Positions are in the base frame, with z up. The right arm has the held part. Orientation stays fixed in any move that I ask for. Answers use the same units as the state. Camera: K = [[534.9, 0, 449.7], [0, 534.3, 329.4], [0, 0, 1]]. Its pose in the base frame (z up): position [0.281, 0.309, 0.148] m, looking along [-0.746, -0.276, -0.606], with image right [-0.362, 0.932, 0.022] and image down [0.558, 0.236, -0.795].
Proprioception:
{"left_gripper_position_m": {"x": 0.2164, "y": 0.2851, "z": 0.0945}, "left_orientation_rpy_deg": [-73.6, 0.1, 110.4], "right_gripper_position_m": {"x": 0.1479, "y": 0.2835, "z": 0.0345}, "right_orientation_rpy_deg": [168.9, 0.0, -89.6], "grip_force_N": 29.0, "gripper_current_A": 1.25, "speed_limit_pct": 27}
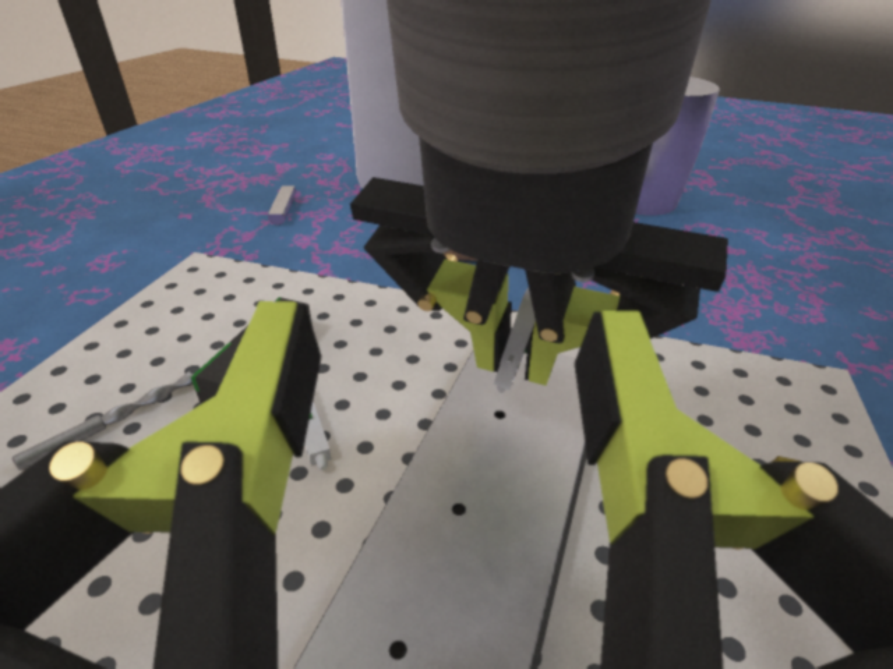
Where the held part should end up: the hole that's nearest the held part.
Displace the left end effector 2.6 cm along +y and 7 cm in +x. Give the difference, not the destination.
{"x": 0.0700, "y": 0.0260, "z": 0.0000}

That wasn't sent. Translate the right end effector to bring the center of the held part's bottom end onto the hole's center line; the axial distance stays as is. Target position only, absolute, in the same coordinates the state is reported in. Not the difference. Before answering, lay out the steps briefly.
Now at {"x": 0.1479, "y": 0.2835, "z": 0.0345}
Move by {"x": -0.0001, "y": 0.0006, "z": 0.0000}
x: 0.1479 - 0.0001 = 0.1478
y: 0.2835 + 0.0006 = 0.2841
z: 0.0345 + 0.0000 = 0.0345
Answer: {"x": 0.1478, "y": 0.2841, "z": 0.0345}
